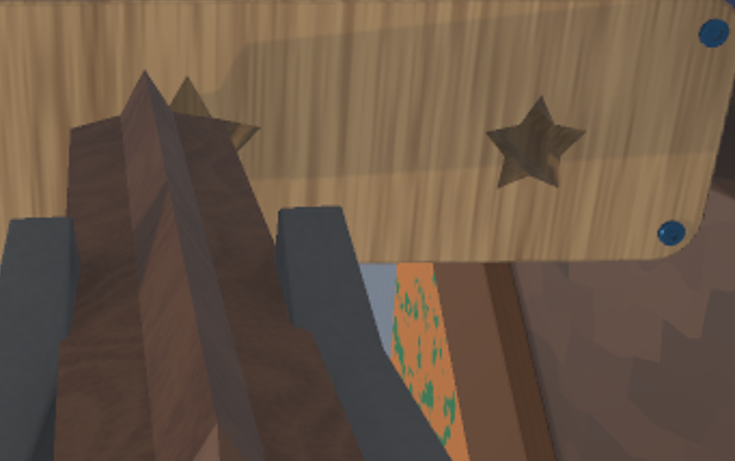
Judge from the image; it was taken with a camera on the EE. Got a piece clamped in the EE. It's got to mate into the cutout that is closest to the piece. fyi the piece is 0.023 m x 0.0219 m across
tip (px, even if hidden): [148, 146]
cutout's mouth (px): [187, 151]
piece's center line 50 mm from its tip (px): [170, 277]
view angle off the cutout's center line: 18°
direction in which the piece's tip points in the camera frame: [-0.07, -0.43, 0.90]
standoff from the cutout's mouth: 8.7 mm
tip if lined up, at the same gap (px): [188, 168]
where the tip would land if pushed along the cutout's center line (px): [148, 129]
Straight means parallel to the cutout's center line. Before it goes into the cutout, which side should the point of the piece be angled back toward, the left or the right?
It should be angled back toward the right.
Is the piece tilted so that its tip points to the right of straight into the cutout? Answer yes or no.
no
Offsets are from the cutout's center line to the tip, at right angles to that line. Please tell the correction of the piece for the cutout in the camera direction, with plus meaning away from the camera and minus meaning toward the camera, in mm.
+3.9 mm
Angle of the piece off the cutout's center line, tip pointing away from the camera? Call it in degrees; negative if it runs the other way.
1
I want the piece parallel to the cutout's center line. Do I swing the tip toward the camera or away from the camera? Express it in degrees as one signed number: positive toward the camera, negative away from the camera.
1
